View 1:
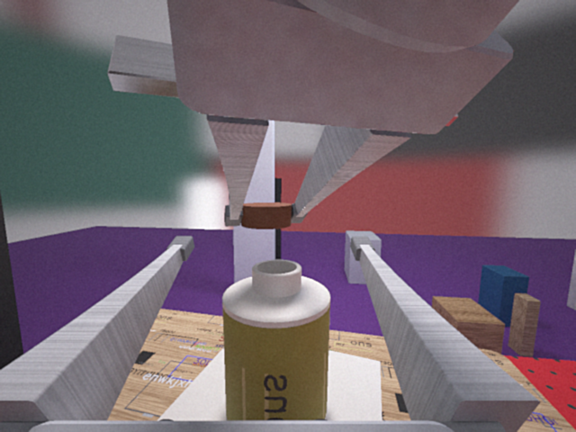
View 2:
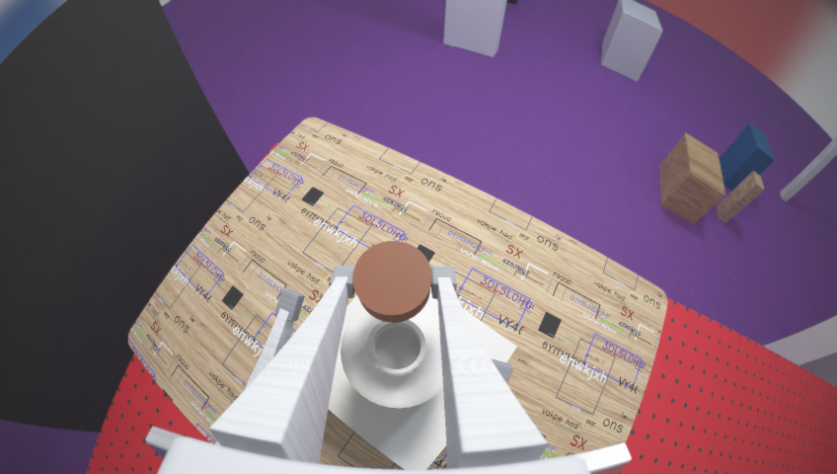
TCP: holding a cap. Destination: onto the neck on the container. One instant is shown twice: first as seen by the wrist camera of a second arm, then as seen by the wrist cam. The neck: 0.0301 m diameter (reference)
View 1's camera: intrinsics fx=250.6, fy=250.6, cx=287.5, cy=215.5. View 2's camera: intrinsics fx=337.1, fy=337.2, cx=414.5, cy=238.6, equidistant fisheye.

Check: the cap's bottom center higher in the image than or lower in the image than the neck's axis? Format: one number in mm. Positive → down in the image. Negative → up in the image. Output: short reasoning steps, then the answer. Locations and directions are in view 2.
Bottom at (394, 287), neck at (396, 345)
Gap along the axis ≈ 21.9 mm
Pushed straight on, it lands at (396, 300)
Its miss has a component of 44.7 px up in the image
Scale that way ≈ 1.88 px/mm
Offset = 44.7 / 1.88 = 23.8 mm
Final answer: -23.8
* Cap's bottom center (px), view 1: (266, 225)
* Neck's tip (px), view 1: (276, 266)
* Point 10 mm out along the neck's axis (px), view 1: (276, 250)
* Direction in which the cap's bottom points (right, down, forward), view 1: [-0.01, 0.99, 0.13]
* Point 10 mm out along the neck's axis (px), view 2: (395, 342)
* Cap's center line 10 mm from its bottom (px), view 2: (392, 279)
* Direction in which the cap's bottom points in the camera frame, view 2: [0.00, 0.46, 0.89]
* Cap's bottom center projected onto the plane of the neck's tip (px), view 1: (266, 256)
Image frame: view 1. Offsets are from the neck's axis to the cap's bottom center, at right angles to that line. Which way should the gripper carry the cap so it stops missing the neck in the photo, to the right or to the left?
It should carry it to the right.
